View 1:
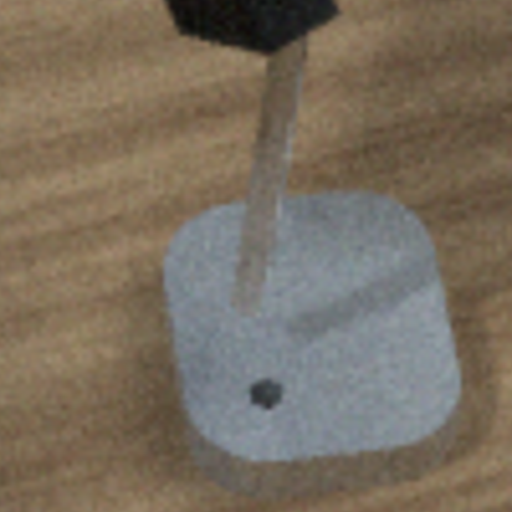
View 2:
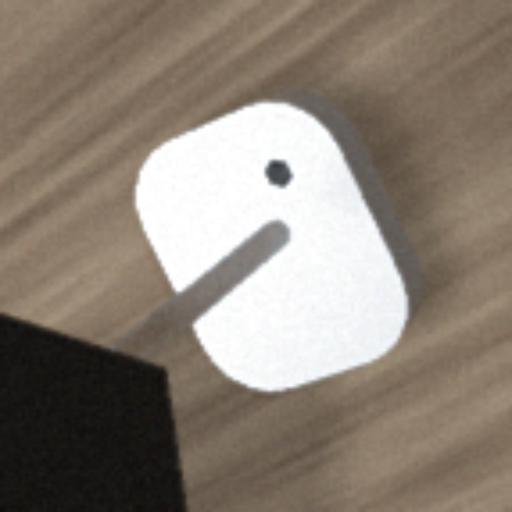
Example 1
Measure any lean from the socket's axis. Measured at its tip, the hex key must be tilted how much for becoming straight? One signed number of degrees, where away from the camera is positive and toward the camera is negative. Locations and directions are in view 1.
+2°
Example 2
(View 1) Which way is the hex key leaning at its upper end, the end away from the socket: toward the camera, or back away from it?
Back away from it
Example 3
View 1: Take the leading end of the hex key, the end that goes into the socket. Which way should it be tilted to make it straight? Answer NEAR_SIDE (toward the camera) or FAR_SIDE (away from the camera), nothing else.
FAR_SIDE
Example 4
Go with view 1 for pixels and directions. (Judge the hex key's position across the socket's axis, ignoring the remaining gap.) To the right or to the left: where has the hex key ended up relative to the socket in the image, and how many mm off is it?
To the left, 2 mm
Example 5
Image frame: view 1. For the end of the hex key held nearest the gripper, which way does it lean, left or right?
right
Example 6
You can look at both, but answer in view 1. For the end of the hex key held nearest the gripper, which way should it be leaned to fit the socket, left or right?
left
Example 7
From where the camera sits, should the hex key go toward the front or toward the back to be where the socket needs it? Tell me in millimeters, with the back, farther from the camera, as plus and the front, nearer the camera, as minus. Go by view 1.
-5 mm
